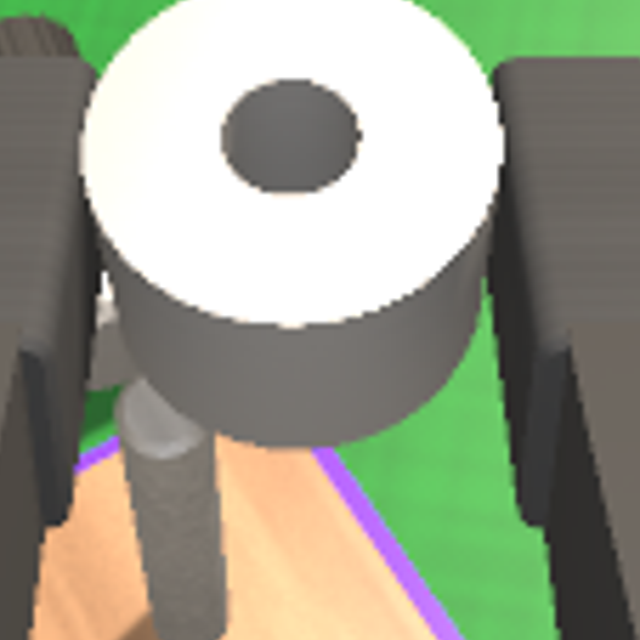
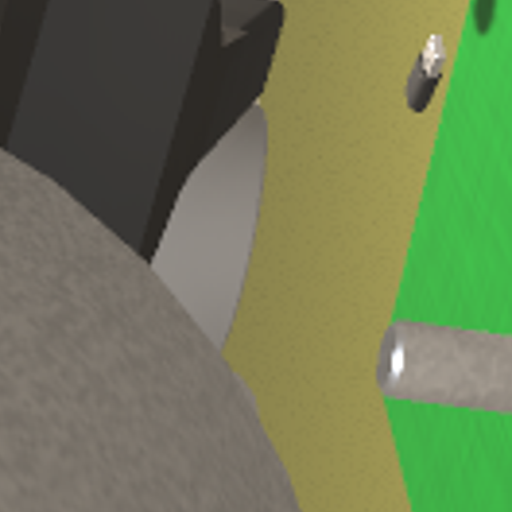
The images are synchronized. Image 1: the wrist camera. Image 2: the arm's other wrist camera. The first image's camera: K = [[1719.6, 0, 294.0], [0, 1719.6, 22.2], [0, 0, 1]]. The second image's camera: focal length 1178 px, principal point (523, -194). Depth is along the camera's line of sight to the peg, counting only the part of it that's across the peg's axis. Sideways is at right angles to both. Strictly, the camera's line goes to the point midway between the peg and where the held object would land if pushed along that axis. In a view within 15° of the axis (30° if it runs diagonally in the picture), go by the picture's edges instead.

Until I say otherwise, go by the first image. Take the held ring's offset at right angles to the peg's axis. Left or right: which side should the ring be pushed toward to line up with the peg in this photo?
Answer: left

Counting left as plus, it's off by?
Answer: -9.7 mm
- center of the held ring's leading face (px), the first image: (298, 278)
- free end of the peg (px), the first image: (163, 407)
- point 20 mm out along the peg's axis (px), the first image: (143, 262)
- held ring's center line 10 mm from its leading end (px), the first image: (293, 195)
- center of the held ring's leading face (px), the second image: (234, 231)
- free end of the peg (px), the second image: (385, 356)
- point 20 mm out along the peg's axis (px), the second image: (182, 327)
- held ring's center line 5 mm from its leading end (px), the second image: (181, 224)
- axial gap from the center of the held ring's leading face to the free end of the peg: 17.7 mm
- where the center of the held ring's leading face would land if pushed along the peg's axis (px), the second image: (413, 261)
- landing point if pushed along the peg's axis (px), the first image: (298, 404)

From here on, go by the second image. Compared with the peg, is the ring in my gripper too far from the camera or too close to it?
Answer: It's too close to the camera.

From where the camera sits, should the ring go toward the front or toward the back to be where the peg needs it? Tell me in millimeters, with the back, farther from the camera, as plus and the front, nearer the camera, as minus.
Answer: +3.9 mm
